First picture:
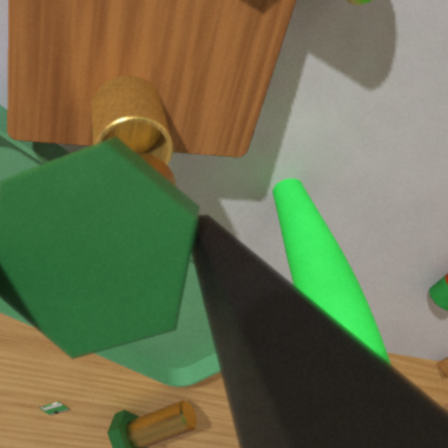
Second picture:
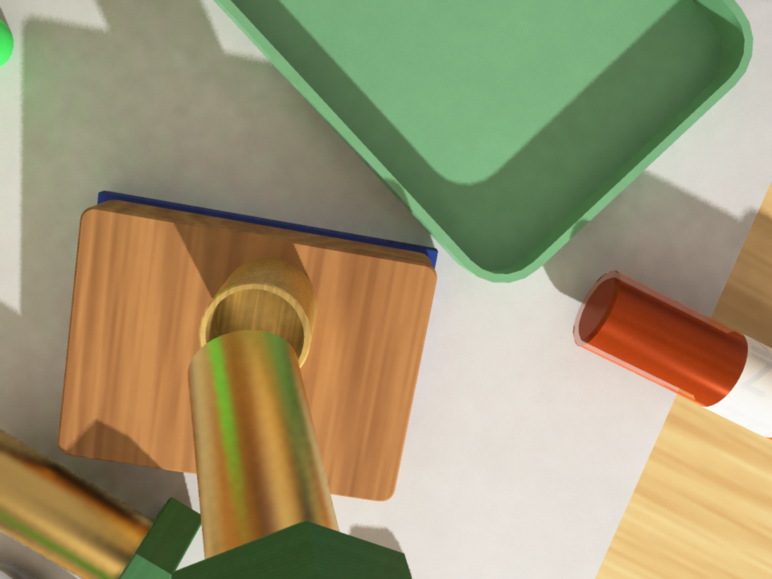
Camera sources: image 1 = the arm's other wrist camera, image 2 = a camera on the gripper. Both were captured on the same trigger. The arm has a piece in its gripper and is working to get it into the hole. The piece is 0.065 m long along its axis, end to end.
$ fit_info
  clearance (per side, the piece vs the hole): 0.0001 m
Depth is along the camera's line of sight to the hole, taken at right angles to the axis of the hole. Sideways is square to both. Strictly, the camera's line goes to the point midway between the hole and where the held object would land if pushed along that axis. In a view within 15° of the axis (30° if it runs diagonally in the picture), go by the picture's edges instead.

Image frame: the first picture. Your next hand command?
Swing the piece's back end 9.9° right and 28.2° away from the camera, pivoting on its leading end. Then guide it straight in.

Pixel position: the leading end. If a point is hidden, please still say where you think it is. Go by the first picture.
(139, 189)

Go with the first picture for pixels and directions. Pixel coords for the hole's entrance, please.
(133, 152)

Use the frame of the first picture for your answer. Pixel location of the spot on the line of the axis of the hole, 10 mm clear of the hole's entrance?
(136, 169)

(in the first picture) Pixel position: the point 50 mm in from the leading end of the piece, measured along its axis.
(104, 233)

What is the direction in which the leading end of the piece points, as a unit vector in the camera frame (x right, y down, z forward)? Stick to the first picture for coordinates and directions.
[0.16, -0.18, 0.97]

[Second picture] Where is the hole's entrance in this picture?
(254, 336)

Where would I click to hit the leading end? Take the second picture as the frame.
(242, 364)

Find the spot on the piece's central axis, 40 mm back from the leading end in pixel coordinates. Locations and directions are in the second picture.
(270, 526)

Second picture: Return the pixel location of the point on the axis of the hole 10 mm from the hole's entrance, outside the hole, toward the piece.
(249, 349)

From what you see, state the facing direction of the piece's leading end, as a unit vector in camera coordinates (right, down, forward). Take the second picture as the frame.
[-0.25, -0.62, 0.74]

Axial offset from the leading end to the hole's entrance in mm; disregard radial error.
20 mm

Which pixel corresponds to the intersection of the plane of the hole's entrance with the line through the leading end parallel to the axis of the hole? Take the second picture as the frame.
(254, 337)

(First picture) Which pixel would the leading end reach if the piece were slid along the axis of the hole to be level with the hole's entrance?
(133, 152)
